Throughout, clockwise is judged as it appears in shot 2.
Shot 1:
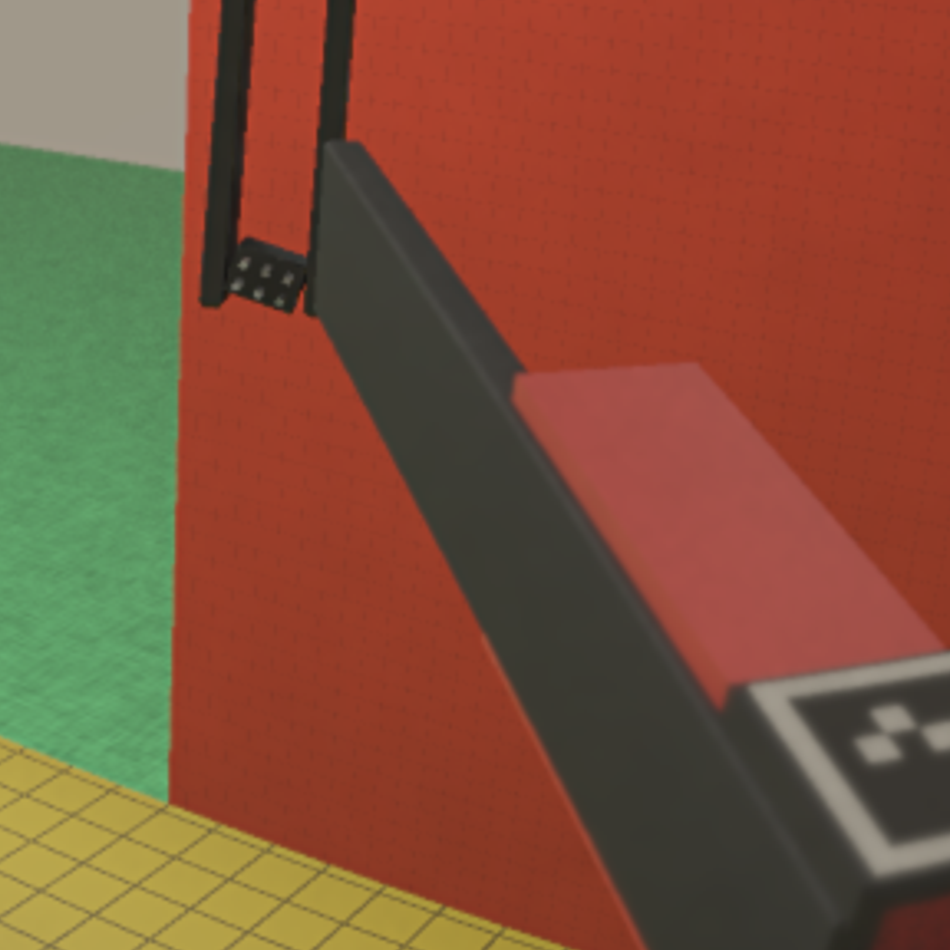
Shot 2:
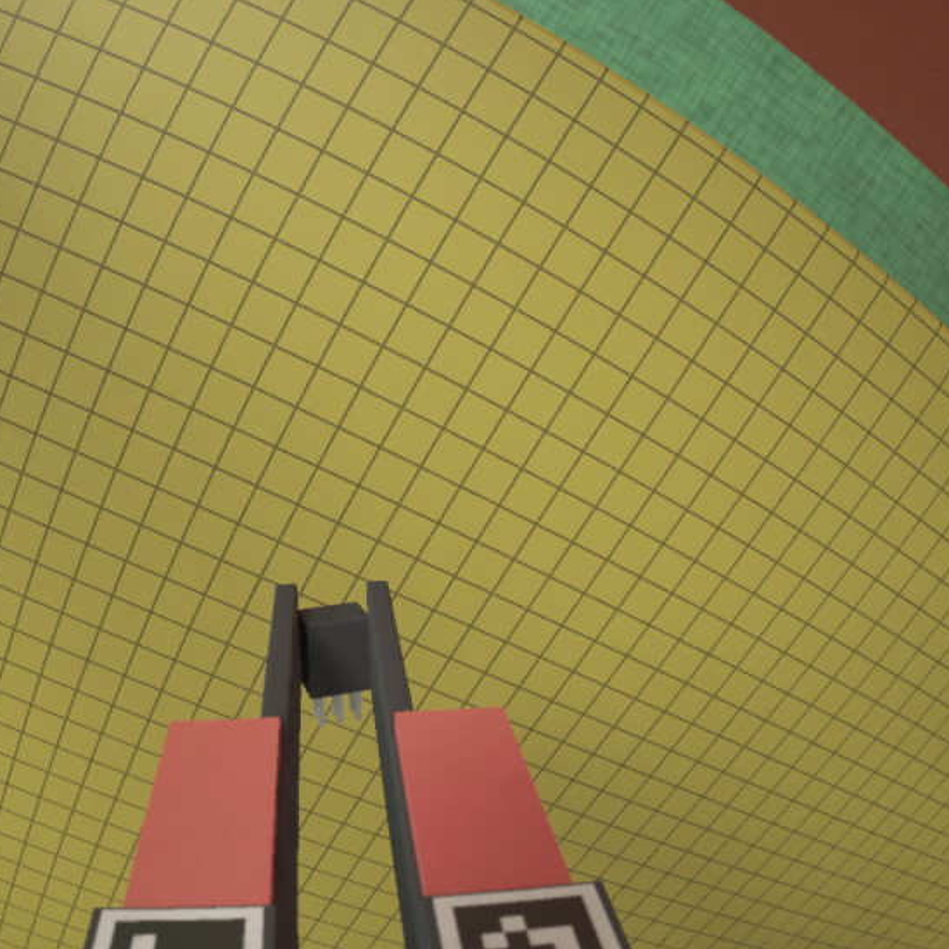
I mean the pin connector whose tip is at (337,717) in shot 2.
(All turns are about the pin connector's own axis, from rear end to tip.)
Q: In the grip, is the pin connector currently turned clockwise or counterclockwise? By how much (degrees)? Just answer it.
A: 14.7° counterclockwise

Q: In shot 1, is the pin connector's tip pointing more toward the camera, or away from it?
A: Toward

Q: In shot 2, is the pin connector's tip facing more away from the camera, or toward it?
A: Away
